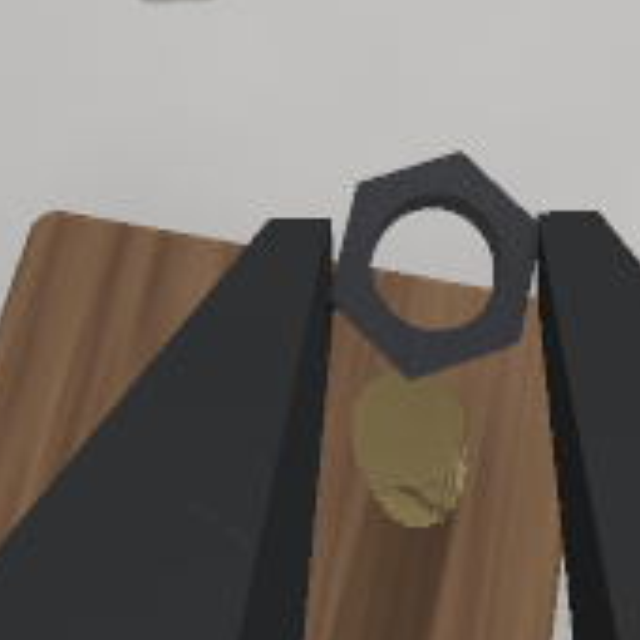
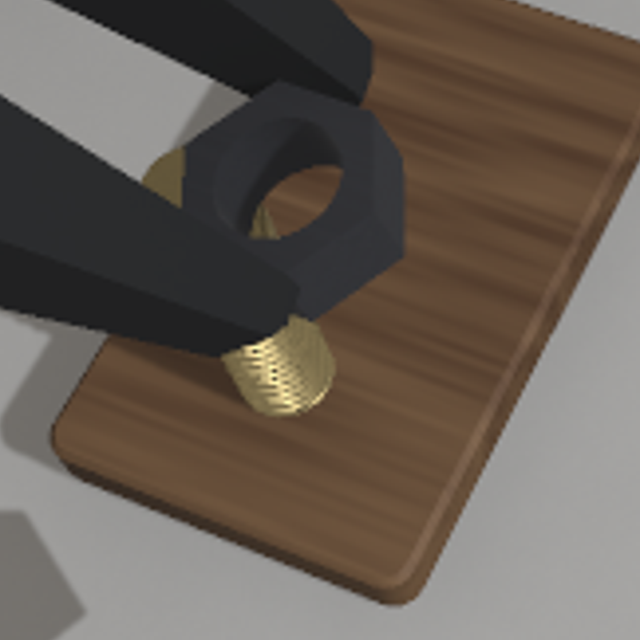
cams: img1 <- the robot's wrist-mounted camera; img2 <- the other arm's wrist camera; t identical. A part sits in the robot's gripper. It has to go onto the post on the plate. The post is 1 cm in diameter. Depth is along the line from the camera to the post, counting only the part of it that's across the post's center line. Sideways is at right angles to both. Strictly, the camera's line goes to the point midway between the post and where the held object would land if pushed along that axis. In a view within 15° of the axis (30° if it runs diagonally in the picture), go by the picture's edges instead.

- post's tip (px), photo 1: (406, 423)
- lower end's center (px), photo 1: (432, 271)
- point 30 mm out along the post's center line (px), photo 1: (390, 354)
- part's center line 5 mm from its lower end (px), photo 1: (435, 265)
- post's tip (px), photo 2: (192, 189)
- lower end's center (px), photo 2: (313, 224)
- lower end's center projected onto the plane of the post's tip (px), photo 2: (318, 235)
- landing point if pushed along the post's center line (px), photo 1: (432, 277)

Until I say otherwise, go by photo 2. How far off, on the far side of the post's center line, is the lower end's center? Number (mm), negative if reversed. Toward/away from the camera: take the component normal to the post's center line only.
-9.5

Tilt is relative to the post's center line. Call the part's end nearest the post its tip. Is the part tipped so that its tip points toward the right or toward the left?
Its tip points toward the right.

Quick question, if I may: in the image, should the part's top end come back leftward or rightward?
It should come back 8° rightward.

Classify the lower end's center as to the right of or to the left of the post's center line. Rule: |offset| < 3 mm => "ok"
right

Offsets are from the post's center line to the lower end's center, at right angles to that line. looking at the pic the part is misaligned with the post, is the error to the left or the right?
to the right

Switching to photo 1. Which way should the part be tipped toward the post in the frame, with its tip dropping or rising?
dropping

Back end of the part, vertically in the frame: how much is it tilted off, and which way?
7°, down

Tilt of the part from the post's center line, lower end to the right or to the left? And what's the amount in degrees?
4 deg left
